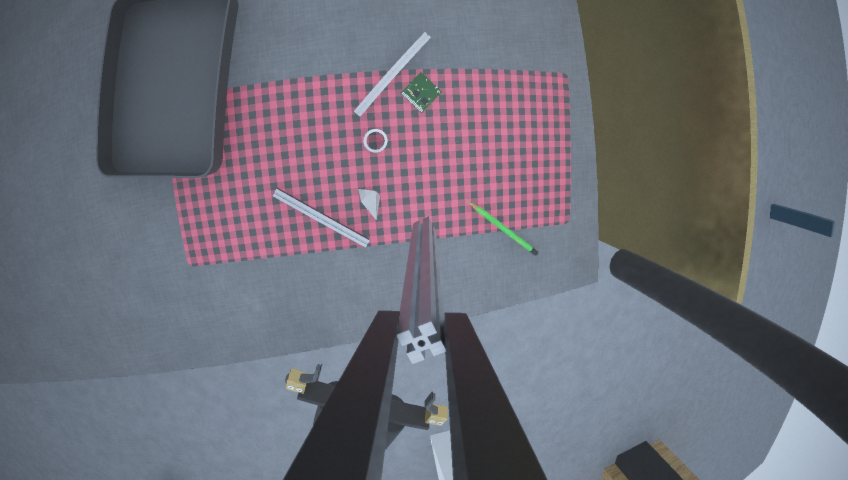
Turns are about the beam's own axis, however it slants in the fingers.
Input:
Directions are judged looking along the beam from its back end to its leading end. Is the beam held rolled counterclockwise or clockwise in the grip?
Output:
Counterclockwise
